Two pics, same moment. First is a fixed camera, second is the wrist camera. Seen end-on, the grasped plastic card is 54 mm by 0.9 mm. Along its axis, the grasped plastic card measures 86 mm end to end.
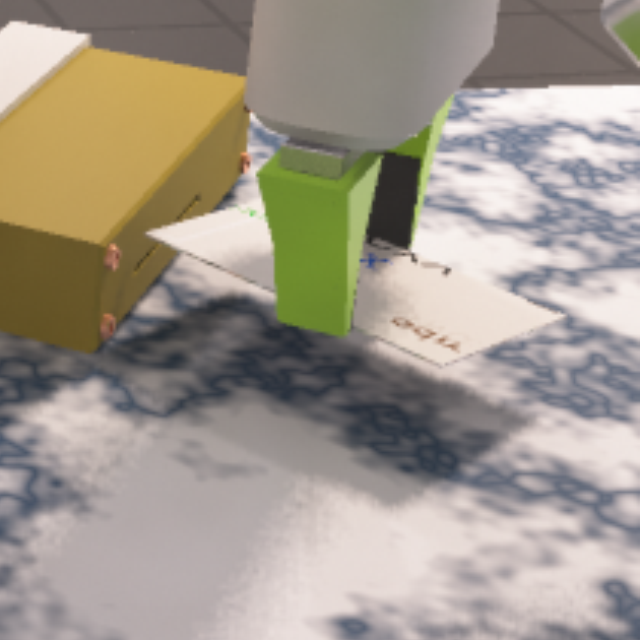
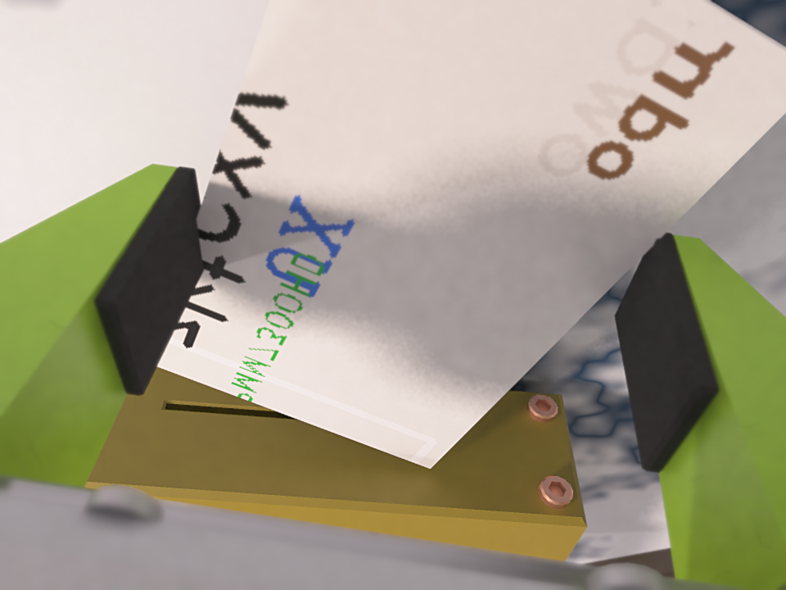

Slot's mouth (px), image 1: [167, 233]
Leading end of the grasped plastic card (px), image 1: [209, 215]
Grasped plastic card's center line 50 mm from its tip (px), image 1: [374, 285]
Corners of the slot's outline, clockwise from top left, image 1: [198, 195], [197, 200], [134, 274], [135, 268]
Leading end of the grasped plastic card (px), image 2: [296, 417]
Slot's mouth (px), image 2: [303, 415]
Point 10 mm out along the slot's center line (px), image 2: [302, 384]
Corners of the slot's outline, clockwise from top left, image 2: [170, 402], [434, 422], [435, 428], [168, 408]
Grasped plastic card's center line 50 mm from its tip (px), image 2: [427, 215]
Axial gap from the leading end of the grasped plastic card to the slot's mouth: 10.7 mm
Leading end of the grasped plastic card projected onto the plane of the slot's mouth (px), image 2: [297, 449]
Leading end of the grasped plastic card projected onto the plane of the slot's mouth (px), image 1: [169, 206]
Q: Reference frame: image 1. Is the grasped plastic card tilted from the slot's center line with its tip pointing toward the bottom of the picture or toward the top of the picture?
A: Up
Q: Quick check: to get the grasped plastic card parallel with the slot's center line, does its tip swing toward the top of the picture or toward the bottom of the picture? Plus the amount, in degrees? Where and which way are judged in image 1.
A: Down, 9°
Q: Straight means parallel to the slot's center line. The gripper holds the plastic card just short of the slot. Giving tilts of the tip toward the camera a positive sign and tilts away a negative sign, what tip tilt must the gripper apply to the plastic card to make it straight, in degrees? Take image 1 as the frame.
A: +19°
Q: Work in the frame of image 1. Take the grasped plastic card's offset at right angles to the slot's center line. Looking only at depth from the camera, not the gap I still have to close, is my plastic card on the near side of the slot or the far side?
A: It's on the near side.
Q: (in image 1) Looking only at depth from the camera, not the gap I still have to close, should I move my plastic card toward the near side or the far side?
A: Toward the far side.
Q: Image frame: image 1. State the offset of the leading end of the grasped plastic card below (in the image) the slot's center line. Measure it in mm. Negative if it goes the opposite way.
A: -7.1
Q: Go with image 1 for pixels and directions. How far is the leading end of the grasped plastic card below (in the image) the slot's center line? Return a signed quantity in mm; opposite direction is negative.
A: -7.1
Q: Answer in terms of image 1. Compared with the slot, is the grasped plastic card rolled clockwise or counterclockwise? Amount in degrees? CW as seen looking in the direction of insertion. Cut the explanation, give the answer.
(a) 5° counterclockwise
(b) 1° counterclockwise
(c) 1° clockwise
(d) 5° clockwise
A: d
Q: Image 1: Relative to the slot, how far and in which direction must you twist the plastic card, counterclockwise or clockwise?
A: Twist it 5° counterclockwise.
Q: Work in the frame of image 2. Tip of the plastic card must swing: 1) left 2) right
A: 2
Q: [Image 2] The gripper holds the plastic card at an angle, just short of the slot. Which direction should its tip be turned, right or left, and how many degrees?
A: Right, 21 degrees
